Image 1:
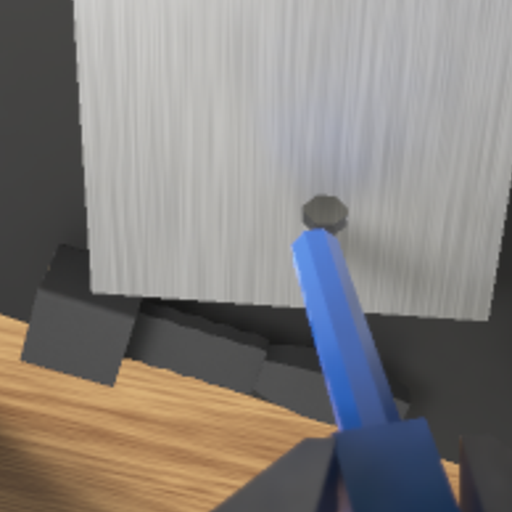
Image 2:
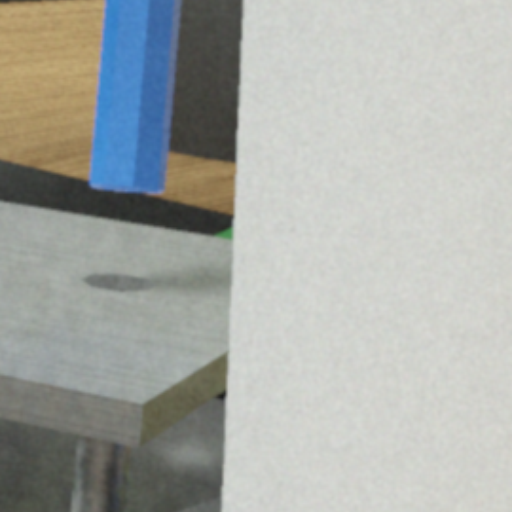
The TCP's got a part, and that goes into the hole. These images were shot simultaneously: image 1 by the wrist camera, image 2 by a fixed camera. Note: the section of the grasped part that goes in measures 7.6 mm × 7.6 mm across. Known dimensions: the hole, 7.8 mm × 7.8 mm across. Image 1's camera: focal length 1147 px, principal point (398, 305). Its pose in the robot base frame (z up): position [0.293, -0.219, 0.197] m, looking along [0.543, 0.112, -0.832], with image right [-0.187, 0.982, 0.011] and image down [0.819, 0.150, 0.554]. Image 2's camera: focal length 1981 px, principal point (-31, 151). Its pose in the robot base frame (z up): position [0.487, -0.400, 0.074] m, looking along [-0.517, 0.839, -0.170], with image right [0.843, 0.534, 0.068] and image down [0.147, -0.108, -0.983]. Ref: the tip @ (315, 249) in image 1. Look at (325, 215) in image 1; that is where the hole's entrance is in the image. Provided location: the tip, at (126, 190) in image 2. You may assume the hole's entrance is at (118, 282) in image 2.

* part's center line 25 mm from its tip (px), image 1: (339, 327)
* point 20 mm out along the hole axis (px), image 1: (319, 278)
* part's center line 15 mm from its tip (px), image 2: (138, 52)
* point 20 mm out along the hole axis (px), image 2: (133, 101)
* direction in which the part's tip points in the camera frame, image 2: [-0.09, 1.00, -0.03]
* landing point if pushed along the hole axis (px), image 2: (118, 285)
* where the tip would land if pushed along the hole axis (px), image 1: (318, 217)

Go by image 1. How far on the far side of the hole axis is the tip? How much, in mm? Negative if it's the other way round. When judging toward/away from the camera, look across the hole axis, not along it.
0.6

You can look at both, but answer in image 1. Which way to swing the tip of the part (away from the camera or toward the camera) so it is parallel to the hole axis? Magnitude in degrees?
toward, 4°

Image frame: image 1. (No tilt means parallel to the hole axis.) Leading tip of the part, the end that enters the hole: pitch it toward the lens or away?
Toward the lens

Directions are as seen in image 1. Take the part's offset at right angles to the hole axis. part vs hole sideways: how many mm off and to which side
1.2 mm, left

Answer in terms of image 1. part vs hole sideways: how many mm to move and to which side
1.2 mm, right
